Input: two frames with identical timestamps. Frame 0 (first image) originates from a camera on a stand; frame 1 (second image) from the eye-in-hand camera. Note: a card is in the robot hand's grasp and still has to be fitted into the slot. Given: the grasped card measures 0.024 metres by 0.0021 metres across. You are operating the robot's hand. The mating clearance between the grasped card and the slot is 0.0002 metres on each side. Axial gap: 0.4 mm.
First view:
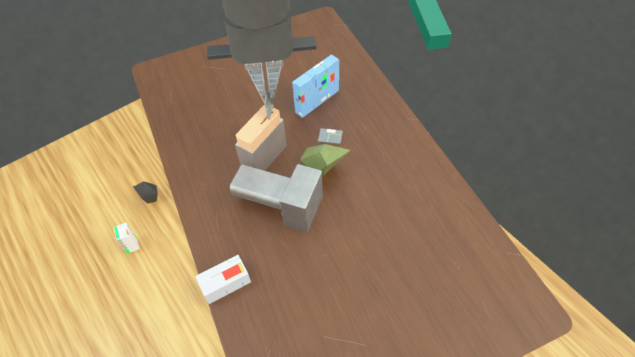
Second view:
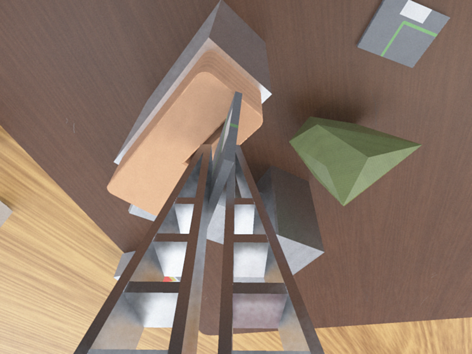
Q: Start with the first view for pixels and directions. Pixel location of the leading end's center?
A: (270, 112)
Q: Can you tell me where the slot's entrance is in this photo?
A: (266, 117)
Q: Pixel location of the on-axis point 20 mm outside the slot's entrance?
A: (264, 106)
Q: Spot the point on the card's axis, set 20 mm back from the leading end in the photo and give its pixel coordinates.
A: (268, 101)
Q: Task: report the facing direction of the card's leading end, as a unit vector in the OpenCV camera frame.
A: [0.07, 0.59, 0.80]
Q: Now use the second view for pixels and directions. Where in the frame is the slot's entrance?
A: (208, 143)
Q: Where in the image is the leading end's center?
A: (227, 126)
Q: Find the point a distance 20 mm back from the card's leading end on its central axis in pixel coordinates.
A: (219, 167)
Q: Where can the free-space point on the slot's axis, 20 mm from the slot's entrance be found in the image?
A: (200, 186)
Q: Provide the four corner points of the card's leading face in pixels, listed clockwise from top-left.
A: (235, 90), (242, 93), (219, 157), (213, 155)
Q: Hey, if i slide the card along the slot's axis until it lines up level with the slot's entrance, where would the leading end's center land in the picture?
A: (227, 126)
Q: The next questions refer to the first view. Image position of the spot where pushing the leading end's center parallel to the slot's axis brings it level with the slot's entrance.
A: (270, 113)
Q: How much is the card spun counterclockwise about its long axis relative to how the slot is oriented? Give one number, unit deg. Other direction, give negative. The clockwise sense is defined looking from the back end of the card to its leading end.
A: 24
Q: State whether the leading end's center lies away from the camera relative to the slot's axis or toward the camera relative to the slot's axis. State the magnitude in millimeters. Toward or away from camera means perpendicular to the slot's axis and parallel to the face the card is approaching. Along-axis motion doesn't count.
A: 6.7 mm away
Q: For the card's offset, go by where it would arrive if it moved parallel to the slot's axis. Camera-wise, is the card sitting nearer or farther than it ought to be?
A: farther
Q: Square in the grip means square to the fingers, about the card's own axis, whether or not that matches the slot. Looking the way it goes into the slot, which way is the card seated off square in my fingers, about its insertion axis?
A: Clockwise
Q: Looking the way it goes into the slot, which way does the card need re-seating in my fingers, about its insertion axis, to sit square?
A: Counterclockwise
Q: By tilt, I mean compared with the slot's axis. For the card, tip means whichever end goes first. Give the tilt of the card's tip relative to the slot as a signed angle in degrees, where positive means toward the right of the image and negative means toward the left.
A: +2°
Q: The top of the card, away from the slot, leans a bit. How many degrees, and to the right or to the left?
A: 2° to the left
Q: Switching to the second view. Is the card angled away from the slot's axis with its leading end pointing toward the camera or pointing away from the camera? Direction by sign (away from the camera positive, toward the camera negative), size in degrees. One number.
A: 1
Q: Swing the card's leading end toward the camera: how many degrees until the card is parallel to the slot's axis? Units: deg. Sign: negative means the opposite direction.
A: 1
